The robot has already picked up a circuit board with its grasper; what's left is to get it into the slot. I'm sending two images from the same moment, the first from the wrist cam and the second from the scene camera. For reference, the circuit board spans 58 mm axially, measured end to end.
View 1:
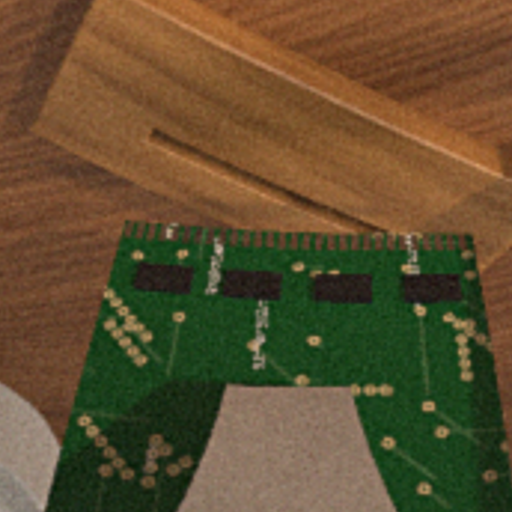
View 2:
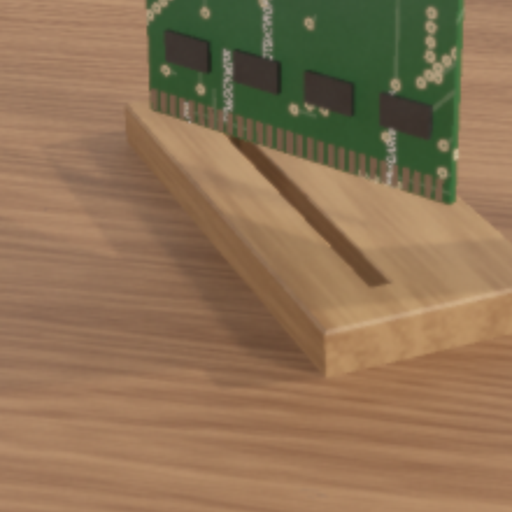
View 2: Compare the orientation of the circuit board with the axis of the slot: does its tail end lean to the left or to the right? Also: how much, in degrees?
right, 1.2 degrees

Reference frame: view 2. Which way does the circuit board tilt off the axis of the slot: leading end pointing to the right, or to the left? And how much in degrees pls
left, 1.2 degrees

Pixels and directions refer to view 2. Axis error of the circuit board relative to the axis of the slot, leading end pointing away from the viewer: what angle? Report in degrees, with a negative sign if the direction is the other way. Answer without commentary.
-0.4

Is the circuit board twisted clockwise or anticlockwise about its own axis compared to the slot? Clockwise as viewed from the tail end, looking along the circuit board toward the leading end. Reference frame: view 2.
anticlockwise

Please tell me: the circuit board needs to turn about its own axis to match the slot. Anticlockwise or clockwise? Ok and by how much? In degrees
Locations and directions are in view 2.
clockwise, 29.4 degrees
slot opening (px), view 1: [306, 206]
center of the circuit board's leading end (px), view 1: [297, 234]
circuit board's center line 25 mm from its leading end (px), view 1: [291, 356]
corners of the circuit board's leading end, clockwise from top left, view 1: [131, 220], [466, 232], [465, 238], [132, 226]
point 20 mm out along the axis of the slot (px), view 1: [301, 295]
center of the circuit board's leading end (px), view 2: [295, 154]
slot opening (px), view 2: [299, 200]
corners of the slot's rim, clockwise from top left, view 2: [221, 131], [239, 127], [391, 282], [370, 286]
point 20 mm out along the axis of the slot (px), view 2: [297, 82]
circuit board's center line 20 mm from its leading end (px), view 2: [295, 33]
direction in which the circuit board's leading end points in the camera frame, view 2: [0.00, 0.87, 0.49]
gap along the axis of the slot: 7 mm
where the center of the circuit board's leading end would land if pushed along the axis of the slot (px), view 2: [296, 197]
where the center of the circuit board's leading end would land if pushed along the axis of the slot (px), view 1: [300, 203]
